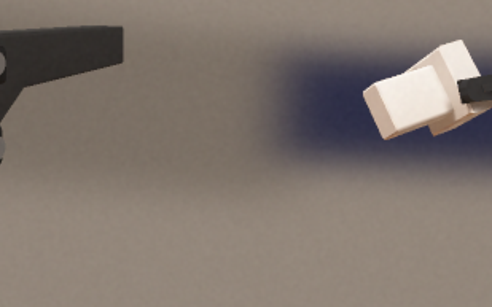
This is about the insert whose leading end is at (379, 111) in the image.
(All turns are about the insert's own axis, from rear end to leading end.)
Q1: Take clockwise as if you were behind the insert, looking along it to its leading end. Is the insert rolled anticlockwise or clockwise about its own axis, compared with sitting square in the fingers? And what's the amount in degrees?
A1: 14° clockwise
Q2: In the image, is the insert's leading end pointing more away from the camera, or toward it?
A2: toward
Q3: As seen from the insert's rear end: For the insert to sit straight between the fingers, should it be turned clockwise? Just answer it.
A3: no
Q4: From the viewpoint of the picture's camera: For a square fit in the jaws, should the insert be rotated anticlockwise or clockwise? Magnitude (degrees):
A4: 14° clockwise
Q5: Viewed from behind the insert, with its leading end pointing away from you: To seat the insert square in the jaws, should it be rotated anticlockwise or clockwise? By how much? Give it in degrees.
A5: 14° anticlockwise
